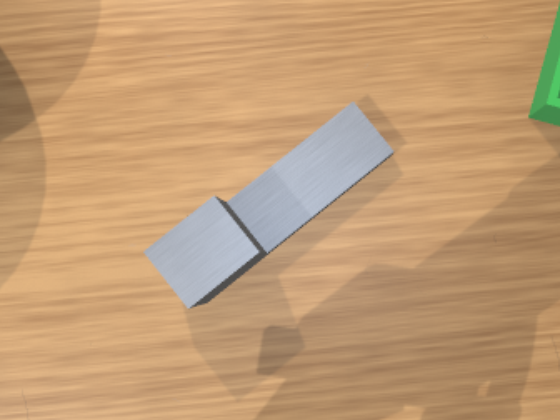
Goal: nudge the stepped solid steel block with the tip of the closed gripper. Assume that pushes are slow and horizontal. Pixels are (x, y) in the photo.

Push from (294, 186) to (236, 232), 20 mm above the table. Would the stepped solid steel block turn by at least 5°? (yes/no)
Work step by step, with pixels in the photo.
In the photo, it goes mostly left.
The center of mass is at (245, 226).
The push's line passes through the center of mass.
Pushing left, through the center of mass, slides it with almost no turn.
Answer: no
